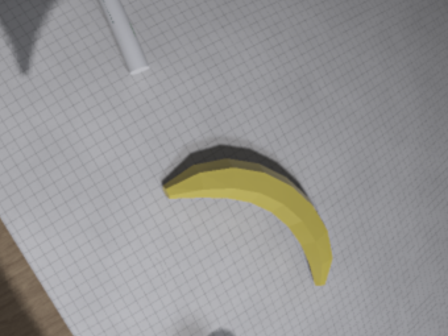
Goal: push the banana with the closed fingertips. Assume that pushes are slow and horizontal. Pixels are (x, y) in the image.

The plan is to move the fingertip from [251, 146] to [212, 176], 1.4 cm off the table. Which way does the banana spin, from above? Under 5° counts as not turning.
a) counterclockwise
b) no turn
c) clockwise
a

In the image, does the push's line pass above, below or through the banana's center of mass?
Above it

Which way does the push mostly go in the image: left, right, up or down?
left
